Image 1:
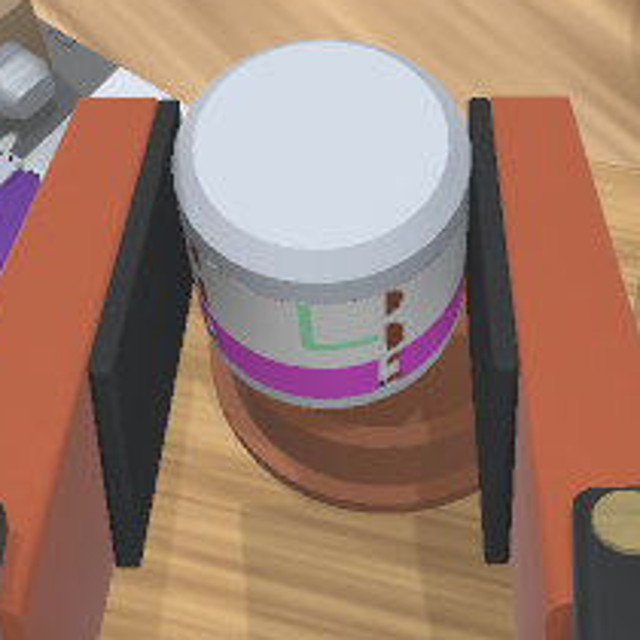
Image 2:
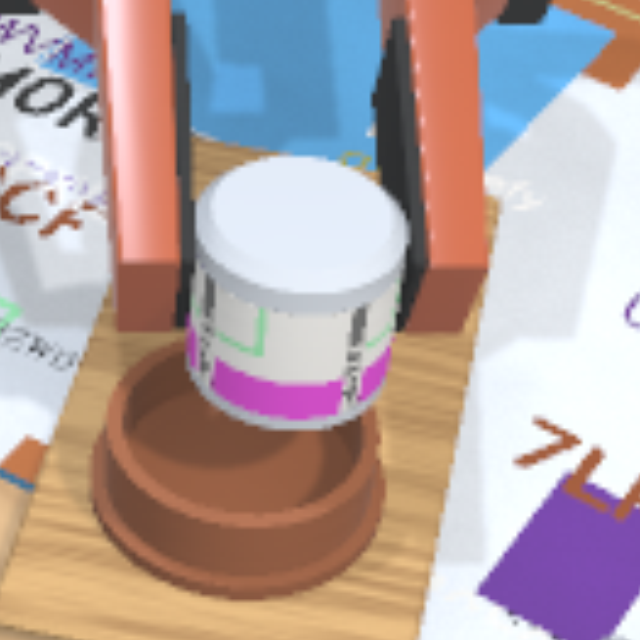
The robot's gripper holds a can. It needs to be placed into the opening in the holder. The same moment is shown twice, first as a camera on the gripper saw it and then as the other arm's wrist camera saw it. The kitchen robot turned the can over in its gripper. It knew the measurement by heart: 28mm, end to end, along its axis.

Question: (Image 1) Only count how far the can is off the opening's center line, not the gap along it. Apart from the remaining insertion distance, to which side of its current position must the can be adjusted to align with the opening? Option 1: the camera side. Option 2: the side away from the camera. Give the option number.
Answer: 2

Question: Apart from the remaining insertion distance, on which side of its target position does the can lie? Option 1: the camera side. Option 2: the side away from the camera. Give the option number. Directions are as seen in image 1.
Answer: 1

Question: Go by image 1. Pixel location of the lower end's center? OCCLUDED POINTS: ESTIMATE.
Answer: [332, 298]

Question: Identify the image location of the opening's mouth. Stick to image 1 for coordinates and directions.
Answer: [387, 287]

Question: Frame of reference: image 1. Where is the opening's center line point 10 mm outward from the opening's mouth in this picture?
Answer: [385, 238]

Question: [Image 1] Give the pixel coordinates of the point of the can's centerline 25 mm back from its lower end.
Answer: [322, 157]

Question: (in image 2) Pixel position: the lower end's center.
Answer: [285, 370]

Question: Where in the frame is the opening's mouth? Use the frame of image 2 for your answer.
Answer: [243, 425]

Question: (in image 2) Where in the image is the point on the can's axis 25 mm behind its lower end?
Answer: [301, 227]

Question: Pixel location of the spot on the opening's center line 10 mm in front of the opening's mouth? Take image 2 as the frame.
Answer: [249, 371]

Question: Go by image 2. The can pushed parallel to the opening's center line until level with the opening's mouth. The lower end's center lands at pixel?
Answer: [281, 401]

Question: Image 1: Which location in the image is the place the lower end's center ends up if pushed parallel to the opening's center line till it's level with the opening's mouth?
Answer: [335, 326]

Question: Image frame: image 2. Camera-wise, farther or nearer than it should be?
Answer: Farther

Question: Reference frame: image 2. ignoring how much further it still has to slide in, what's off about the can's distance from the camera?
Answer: it's too far
